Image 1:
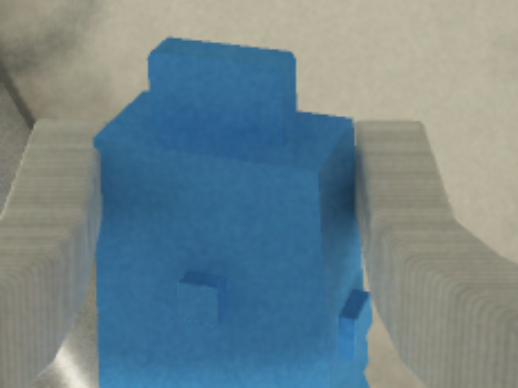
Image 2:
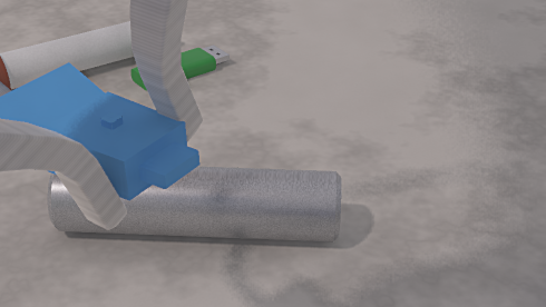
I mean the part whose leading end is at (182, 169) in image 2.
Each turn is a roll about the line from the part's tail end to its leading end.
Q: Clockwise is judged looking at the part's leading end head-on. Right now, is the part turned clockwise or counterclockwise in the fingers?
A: clockwise
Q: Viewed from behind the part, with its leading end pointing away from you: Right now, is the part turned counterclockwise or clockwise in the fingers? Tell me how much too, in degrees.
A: 22° counterclockwise
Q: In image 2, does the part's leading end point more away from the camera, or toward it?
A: toward
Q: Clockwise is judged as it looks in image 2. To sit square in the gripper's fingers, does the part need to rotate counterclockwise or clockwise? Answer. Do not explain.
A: counterclockwise
